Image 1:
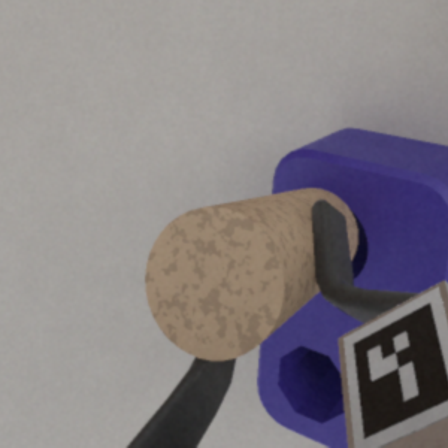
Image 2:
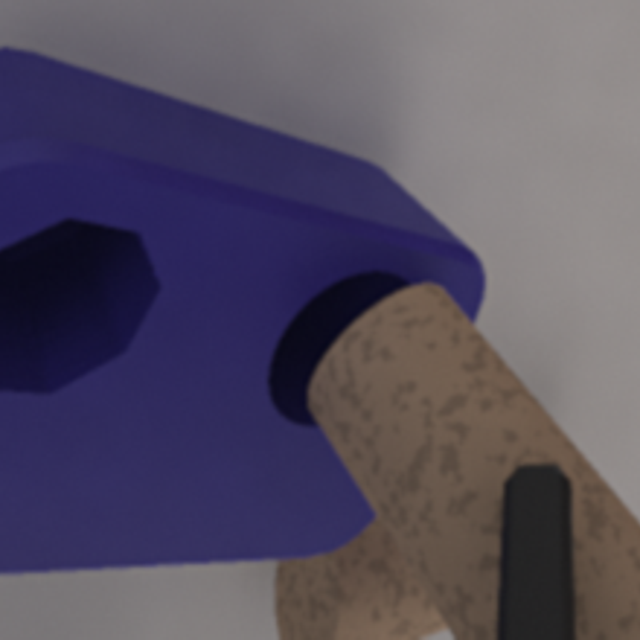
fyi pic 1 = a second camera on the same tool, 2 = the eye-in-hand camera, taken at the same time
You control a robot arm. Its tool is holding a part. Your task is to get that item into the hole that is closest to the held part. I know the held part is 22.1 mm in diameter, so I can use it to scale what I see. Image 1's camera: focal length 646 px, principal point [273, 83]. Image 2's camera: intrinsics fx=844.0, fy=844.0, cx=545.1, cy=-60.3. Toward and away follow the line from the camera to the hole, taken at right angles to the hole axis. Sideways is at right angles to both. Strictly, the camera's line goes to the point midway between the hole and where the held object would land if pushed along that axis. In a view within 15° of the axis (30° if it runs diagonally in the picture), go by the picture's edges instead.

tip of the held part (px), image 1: [312, 234]
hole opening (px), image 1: [325, 241]
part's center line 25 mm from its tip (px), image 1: [284, 247]
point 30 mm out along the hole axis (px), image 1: [265, 288]
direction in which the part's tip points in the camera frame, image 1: [0.29, 0.11, 0.95]
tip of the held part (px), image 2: [382, 350]
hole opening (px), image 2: [349, 348]
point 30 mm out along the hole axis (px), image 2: [468, 508]
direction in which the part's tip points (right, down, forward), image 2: [-0.66, -0.46, 0.59]
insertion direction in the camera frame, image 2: [-0.61, -0.21, 0.76]
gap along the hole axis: 3.4 mm
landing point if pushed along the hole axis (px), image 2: [370, 336]
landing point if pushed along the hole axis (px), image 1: [318, 229]
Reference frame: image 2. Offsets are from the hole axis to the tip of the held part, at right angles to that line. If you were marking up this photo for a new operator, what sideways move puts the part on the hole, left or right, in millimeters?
Left, 3.0 mm
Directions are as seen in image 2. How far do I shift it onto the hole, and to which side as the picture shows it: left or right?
3.0 mm to the left
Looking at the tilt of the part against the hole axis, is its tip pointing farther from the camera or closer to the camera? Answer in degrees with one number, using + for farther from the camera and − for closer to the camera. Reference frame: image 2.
-17
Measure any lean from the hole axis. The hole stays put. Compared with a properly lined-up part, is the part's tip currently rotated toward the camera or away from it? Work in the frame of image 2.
The tip is rotated 17° toward the camera.
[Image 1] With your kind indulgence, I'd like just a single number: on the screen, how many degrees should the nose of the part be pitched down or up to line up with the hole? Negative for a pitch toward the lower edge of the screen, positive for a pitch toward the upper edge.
+2°
